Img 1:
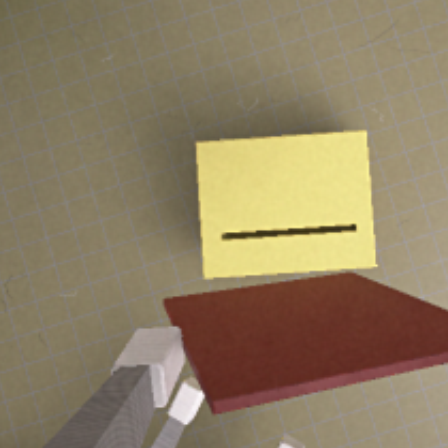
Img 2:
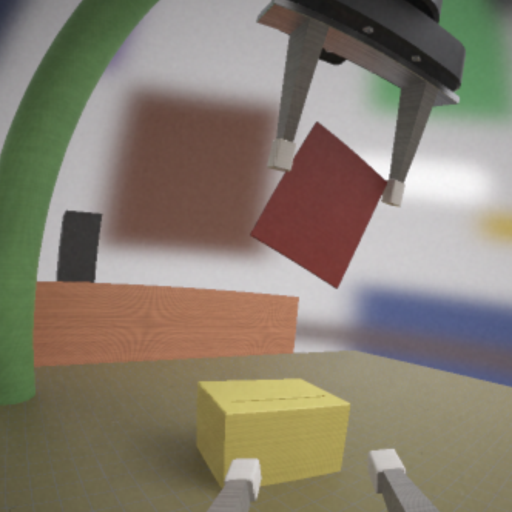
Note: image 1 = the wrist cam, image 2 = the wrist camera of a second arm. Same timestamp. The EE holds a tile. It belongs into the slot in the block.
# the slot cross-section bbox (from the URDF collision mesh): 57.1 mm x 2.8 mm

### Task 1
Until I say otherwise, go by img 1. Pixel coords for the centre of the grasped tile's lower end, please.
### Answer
(263, 287)

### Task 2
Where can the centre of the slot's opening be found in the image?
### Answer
(288, 232)

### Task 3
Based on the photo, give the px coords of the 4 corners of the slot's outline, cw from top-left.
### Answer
(220, 233), (355, 224), (356, 231), (220, 240)

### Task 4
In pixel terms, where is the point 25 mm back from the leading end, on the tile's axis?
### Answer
(289, 306)

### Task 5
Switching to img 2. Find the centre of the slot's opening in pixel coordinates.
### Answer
(280, 398)

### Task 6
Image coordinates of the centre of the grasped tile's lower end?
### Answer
(296, 263)

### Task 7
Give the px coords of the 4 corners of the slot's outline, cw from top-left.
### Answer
(230, 400), (322, 395), (324, 396), (232, 402)

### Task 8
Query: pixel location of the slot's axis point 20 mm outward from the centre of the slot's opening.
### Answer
(283, 363)

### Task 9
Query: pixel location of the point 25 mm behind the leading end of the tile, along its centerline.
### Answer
(317, 222)

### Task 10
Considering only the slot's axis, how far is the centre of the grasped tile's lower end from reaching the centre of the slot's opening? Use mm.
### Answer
73 mm

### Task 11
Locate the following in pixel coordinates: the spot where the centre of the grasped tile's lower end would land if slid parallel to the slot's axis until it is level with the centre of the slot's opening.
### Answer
(282, 403)

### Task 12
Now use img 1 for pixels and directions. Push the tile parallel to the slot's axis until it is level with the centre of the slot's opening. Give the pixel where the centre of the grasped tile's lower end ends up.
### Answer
(282, 253)

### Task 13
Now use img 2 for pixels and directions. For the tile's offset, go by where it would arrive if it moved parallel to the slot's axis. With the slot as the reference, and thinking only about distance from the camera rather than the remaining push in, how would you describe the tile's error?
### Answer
Closer to the camera than the target

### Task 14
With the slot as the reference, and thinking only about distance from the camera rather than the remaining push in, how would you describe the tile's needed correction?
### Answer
Further from the camera

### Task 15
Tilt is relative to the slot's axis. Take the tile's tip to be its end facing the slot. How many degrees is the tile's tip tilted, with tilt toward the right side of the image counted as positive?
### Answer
-20°

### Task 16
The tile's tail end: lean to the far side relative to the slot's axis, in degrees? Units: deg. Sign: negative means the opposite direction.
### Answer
9

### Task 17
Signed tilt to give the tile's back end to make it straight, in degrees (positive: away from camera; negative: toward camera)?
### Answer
-9°
